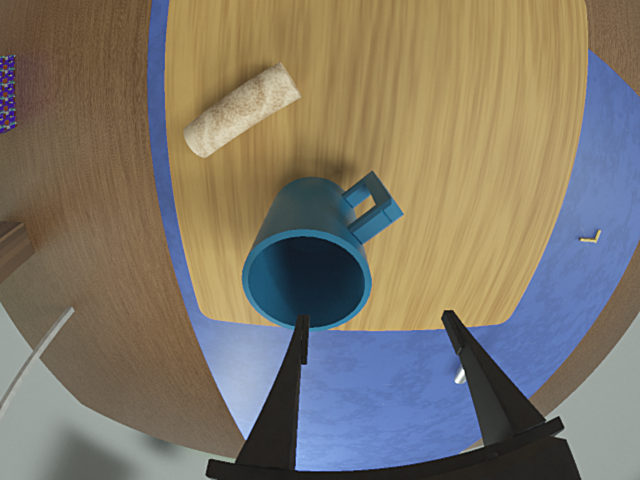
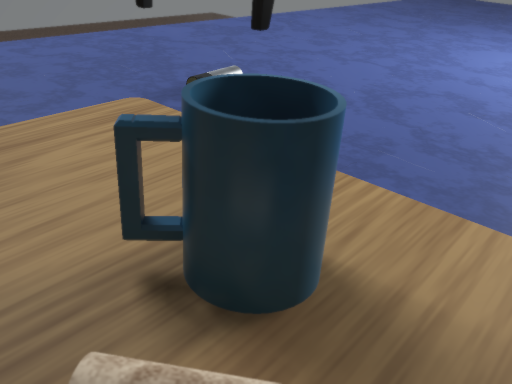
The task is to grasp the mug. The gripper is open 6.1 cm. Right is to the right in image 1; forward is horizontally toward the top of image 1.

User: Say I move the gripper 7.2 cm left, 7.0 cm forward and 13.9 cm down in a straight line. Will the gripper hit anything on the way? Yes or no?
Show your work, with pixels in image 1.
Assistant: Path of the gripper's tip: [379, 317] to [265, 123]
Height above the table: 11.7 cm to -2.2 cm
After 4.0 cm, a finger hits the mug at [265, 247].
Answer: Yes
